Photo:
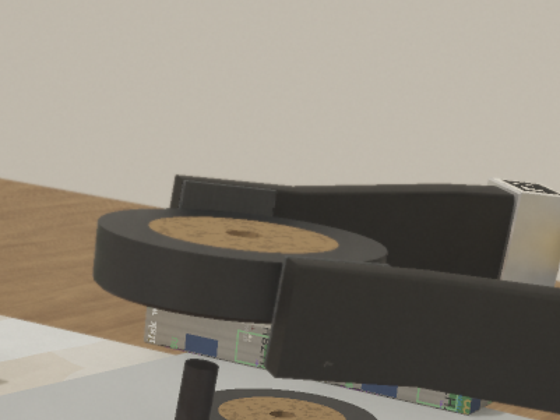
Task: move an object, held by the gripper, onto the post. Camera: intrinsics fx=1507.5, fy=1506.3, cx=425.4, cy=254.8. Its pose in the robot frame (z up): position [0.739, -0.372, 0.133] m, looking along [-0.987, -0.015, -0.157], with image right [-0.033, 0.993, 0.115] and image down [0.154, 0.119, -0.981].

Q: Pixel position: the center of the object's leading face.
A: [238, 291]
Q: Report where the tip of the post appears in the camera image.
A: [202, 364]
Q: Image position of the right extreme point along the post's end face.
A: [219, 367]
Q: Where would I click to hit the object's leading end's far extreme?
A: [242, 266]
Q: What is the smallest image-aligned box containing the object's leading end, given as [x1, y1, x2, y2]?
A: [92, 262, 379, 325]
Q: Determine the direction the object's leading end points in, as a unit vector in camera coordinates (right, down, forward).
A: [-0.13, 0.98, 0.16]
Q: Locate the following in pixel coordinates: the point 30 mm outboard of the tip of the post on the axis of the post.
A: [227, 224]
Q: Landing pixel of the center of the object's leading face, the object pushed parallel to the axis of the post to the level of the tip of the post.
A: [222, 375]
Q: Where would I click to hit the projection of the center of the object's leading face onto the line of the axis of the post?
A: [217, 281]
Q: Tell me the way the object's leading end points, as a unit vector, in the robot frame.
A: [0.00, -0.01, -1.00]
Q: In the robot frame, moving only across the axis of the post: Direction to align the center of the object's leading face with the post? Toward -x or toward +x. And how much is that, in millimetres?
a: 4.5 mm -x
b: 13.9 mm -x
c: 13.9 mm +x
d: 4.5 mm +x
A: a
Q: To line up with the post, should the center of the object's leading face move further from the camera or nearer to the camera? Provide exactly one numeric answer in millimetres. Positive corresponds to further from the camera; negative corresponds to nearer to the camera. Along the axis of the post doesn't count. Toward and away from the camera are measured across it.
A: 5.1
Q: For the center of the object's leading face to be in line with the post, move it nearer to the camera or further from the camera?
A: further
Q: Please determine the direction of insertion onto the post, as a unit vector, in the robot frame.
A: [-0.05, -0.09, -0.99]
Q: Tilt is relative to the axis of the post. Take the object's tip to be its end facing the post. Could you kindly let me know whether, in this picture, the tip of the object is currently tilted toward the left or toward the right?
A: The tip is tilted toward the right.
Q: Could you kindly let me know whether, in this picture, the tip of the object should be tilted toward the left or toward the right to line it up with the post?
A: The tip should be tilted toward the left.
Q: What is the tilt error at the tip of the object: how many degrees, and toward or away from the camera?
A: 3° toward the camera
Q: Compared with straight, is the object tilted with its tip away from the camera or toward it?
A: It's tilted with its tip toward the camera.
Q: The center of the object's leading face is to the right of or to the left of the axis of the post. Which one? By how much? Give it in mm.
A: 4.5 mm right
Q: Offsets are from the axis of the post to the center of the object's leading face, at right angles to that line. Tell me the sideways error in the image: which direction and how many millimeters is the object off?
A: Right, 4.5 mm
